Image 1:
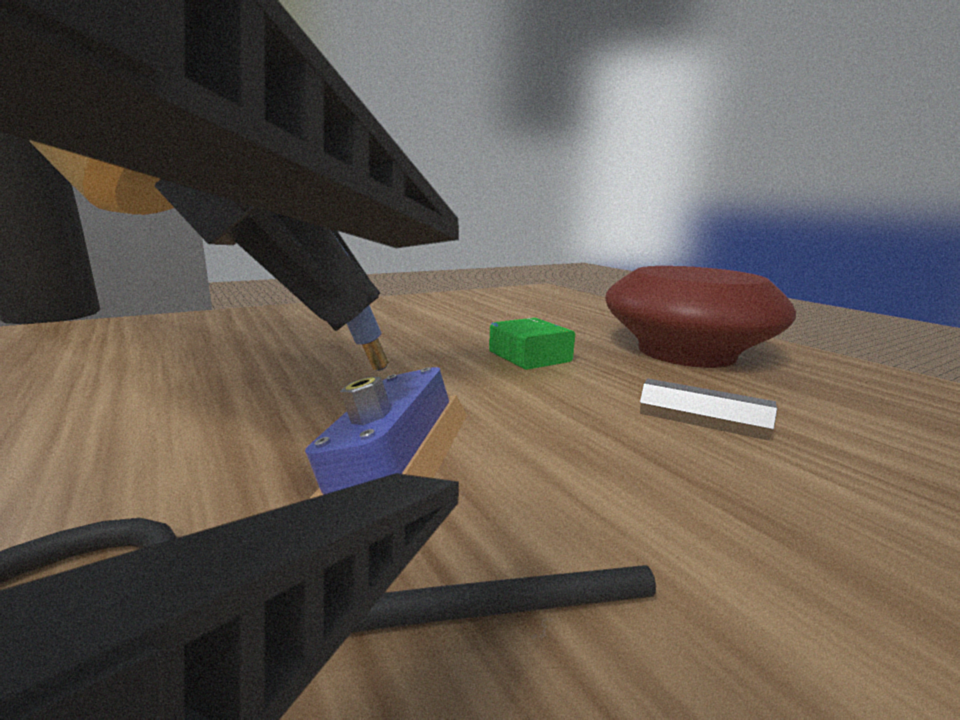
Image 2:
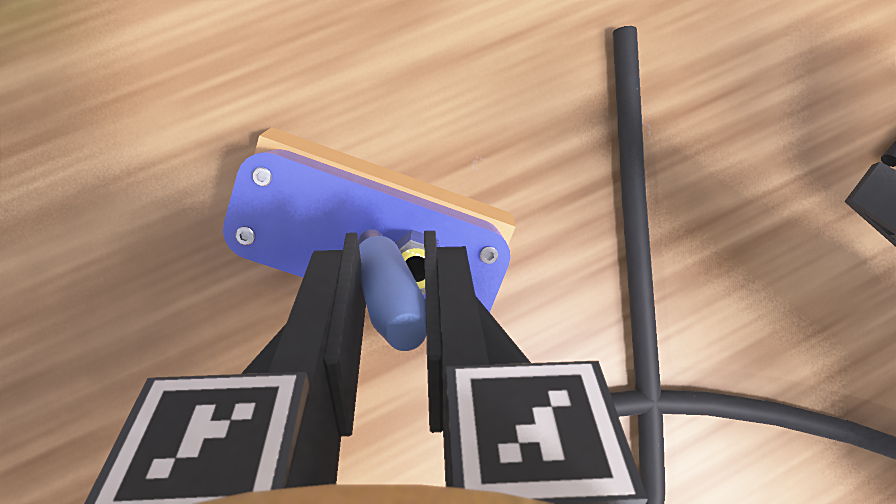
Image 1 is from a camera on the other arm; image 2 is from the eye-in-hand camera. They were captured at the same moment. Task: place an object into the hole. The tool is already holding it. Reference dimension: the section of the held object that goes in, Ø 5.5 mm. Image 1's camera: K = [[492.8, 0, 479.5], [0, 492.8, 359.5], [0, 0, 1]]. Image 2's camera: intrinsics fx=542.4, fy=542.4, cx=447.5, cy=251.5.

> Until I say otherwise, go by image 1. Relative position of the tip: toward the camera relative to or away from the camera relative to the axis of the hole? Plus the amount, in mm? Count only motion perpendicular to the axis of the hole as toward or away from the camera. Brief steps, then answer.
Image 1: tip at (381, 367), hole at (360, 383)
Image 2: tip at (371, 241), hole at (416, 268)
Let g be the gap along the axis, d the offset away from image 1's camera, and s the offset to the right in image 1
s ≈ 7.7 mm
In image 1 it looks 2.6 mm out along the axis: 0.98 g + 0.22 d - 0.01 s = 2.6
In image 2 it looks -9.6 mm across the axis (right is positive): -0.98 d - 0.2 s = -9.6
Solving: g = 0.9 mm, d = 8.2 mm
So: away, 8.2 mm
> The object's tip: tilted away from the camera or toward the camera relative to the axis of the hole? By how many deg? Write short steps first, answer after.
Tip at (381, 367)
10 mm back along its center line: (369, 340)
If it were straight, that would be at (371, 338)
The difference has a component of 0.9 px toward the camera
At about 0.47 px/mm, that's 0.9 / 0.47 = 1.9 mm
Its tail end leans asin(1.9 / 10) = 11° that way, so its tip points away from the camera
So: away, 11°
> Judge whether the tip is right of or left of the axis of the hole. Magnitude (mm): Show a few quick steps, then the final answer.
Tip at (381, 367), hole at (360, 383)
Gap along the axis ≈ 0.9 mm
Pushed straight in, it lands at (382, 370)
Its miss has a component of 25.3 px right
Scale that way ≈ 3.28 px/mm
Offset = 25.3 / 3.28 = 7.7 mm
So: right, 7.7 mm
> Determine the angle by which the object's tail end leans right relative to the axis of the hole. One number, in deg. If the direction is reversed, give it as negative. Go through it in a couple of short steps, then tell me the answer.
Tip at (381, 367)
10 mm back along its center line: (369, 340)
If it were straight, that would be at (371, 338)
The difference has a component of 3.0 px left
At about 3.25 px/mm, that's 3.0 / 3.25 = 0.9 mm
Its tail end leans asin(0.9 / 10) = 5° that way, so its tip points right
So: -5
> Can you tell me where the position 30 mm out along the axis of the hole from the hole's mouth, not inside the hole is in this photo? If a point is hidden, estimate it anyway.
(326, 287)
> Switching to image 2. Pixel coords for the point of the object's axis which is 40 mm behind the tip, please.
(402, 321)
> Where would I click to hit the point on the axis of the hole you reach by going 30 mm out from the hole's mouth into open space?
(414, 320)
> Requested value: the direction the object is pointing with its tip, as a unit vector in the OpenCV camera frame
[-0.24, -0.30, 0.92]
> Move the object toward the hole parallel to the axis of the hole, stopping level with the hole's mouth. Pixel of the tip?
(371, 240)
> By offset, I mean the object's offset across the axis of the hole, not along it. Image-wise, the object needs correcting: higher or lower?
Lower
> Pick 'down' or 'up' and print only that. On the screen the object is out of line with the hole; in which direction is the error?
up
